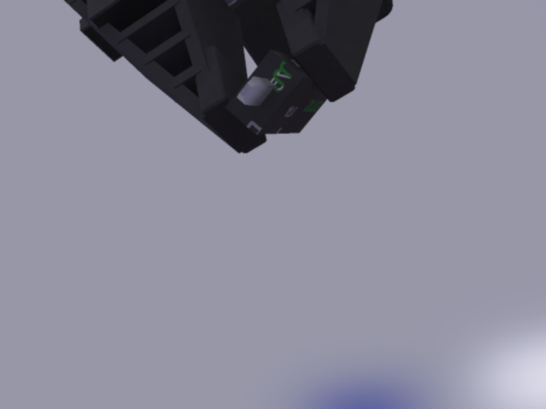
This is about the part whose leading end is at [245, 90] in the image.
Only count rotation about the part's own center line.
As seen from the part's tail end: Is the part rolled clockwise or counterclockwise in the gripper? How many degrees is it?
20° clockwise
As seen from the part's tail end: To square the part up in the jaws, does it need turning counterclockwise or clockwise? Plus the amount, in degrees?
20° counterclockwise
